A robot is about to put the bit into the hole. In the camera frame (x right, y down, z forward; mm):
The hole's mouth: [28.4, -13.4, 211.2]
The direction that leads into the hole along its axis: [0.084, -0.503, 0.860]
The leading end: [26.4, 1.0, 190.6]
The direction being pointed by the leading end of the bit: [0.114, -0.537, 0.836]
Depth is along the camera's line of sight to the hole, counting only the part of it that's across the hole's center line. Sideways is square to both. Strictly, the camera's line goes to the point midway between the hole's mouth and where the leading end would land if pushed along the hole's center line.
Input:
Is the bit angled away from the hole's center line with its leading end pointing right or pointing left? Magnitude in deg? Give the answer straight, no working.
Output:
Right, 2 degrees
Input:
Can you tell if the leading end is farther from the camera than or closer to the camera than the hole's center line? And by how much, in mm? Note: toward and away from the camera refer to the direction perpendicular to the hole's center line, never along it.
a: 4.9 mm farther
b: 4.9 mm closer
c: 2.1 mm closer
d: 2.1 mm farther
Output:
d
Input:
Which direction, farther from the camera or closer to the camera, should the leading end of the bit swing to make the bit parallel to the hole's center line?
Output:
Farther
